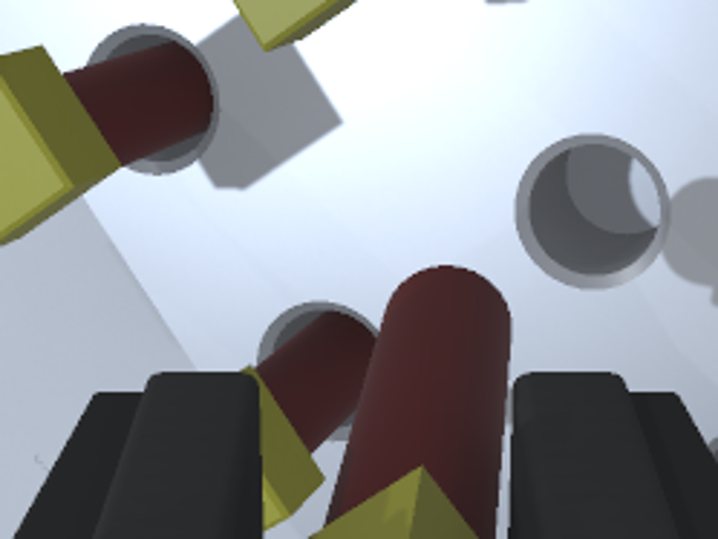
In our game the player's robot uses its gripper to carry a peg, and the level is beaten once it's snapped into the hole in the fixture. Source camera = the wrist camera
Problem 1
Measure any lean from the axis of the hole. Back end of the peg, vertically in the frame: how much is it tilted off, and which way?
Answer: 3.6°, down
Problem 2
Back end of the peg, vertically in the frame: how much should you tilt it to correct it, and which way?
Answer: 3.6°, up
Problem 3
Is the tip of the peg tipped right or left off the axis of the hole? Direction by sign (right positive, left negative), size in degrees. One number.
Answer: -11.1
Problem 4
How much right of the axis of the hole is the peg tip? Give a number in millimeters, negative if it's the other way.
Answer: -4.2
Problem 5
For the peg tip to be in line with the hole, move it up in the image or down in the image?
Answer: Up
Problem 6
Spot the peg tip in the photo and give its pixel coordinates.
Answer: (447, 327)
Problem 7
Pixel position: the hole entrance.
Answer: (591, 213)
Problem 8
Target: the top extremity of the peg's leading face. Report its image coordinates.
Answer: (447, 265)
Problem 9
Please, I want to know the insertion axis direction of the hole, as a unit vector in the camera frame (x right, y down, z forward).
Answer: [0.28, -0.34, 0.90]
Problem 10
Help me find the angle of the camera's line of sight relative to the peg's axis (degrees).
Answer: 19.5
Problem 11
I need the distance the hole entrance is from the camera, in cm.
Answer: 18.4 cm
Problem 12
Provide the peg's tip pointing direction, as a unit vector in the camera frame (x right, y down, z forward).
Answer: [0.09, -0.41, 0.91]
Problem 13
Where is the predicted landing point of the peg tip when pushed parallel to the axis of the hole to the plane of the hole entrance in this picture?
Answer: (549, 221)
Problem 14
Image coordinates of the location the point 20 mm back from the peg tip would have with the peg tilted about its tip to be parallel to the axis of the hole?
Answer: (376, 400)
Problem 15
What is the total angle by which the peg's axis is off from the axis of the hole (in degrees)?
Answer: 11.7
